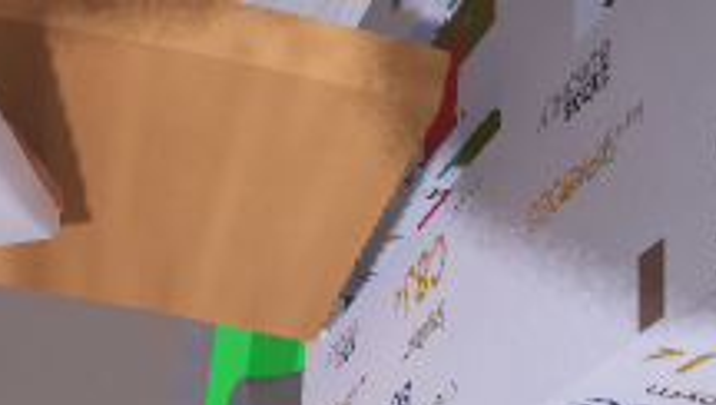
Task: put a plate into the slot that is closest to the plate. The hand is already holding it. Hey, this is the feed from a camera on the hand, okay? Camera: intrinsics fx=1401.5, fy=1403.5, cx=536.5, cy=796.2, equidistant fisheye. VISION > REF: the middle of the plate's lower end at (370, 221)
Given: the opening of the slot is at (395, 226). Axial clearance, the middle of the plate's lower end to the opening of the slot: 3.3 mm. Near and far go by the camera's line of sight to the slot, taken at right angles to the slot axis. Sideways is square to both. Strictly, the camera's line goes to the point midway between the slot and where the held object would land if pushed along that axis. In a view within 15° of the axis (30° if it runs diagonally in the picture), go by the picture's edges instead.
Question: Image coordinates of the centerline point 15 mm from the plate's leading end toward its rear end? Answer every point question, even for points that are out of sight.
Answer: (193, 183)
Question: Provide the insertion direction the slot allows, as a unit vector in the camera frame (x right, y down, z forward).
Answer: [0.92, 0.04, 0.40]
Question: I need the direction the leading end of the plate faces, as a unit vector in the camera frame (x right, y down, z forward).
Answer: [0.94, 0.15, 0.31]
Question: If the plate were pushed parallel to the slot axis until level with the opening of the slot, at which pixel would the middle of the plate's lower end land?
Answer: (408, 228)
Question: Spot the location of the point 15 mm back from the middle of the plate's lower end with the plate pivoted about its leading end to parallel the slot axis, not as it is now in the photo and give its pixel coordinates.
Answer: (192, 194)
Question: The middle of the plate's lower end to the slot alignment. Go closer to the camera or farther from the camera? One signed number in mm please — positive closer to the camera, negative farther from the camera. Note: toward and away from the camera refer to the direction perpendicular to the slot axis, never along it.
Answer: -4.2
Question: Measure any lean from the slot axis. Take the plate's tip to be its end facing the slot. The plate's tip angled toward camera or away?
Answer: toward
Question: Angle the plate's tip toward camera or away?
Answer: away
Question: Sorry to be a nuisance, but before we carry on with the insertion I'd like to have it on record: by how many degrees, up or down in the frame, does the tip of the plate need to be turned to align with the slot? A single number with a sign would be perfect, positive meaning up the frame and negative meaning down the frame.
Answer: +3°
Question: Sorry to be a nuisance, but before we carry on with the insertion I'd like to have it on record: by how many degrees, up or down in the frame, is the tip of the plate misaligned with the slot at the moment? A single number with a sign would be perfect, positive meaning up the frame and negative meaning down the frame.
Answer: -3°
